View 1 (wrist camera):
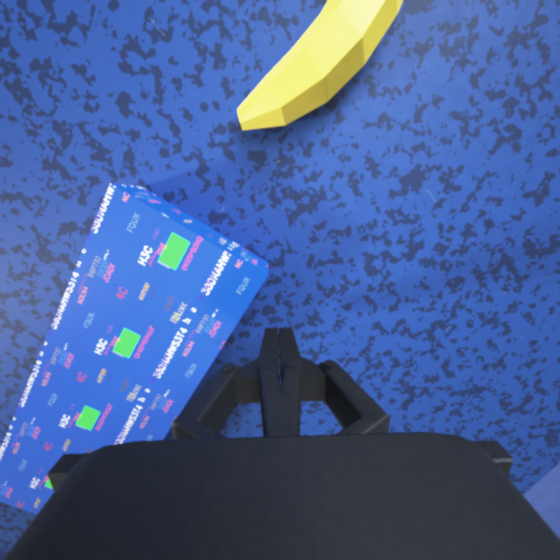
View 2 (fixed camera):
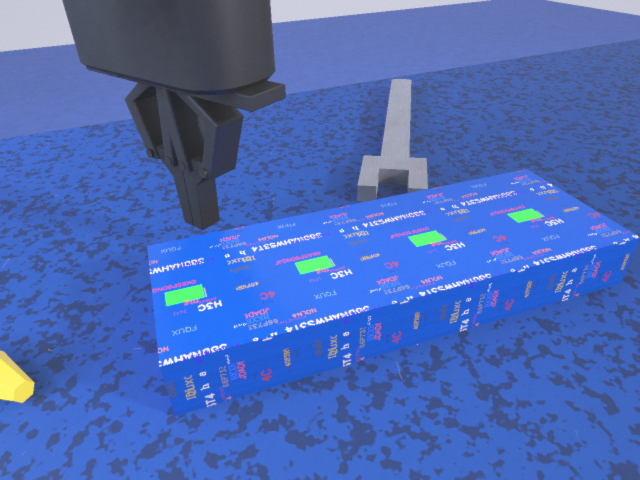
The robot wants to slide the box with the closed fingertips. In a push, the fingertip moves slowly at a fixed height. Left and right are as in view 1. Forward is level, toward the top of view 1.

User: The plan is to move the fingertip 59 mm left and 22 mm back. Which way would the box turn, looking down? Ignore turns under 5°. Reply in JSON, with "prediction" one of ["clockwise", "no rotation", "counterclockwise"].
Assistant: {"prediction": "counterclockwise"}

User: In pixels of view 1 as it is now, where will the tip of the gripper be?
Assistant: [176, 373]
